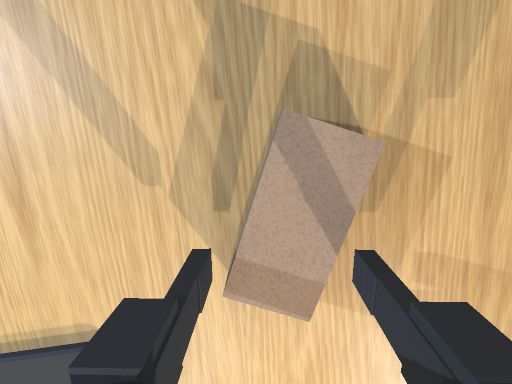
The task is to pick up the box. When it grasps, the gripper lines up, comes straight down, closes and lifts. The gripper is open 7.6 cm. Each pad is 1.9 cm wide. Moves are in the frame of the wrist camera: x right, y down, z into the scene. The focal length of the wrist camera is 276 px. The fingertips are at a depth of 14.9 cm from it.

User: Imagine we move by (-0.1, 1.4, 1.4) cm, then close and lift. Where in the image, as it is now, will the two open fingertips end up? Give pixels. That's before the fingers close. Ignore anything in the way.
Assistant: (214, 281) and (343, 282)

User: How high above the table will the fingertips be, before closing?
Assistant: 1.4 cm

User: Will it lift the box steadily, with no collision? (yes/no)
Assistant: yes

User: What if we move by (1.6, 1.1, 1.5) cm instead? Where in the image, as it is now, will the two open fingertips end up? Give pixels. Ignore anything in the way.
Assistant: (243, 276) and (372, 277)
